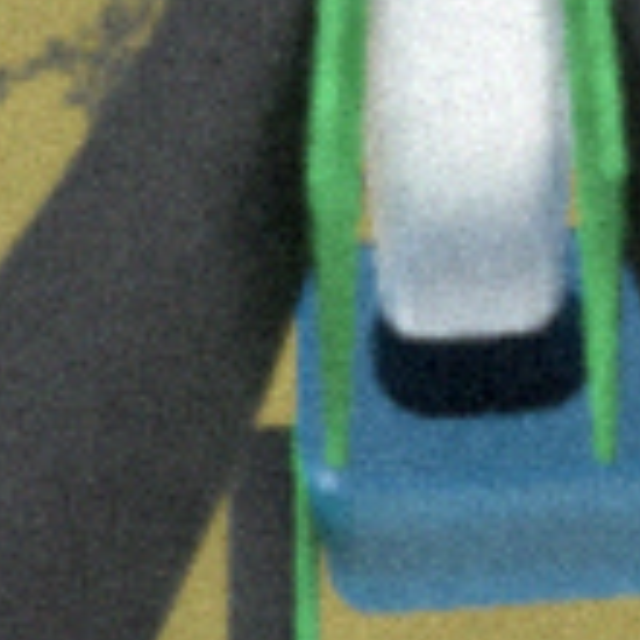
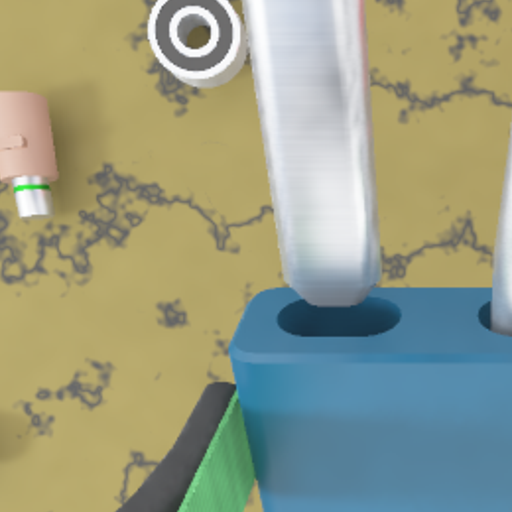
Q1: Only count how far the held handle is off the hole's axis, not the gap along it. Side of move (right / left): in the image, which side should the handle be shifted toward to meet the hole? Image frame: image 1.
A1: Right

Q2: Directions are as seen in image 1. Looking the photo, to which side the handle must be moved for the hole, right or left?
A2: Right

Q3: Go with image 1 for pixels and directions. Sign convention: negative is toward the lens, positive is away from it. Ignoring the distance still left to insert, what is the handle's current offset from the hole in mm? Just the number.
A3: 2.8
